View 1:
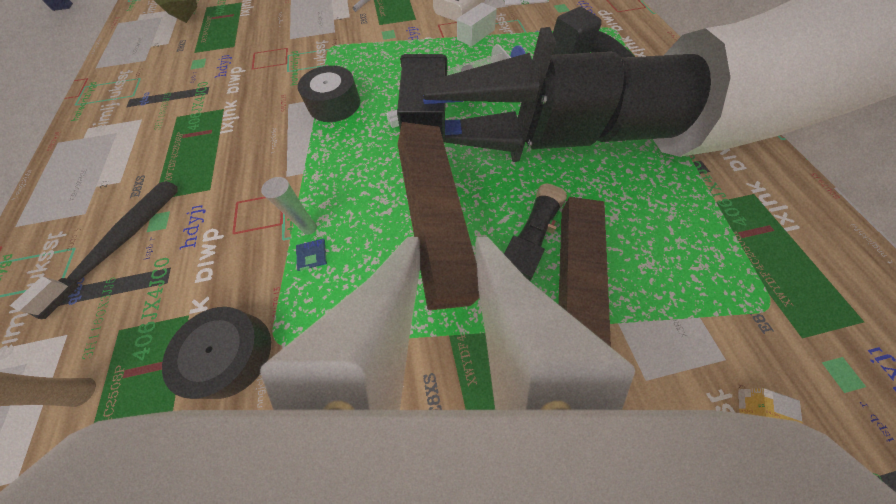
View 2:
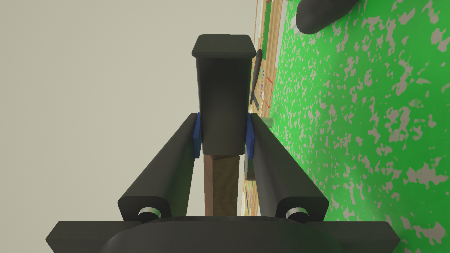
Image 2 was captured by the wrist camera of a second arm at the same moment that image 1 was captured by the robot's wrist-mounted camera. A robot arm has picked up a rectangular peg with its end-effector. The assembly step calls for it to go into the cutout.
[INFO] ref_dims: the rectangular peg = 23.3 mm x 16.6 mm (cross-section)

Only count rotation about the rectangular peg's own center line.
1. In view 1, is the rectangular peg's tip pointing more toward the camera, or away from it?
Away
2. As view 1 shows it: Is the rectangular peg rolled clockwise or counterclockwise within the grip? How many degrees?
18.3° clockwise
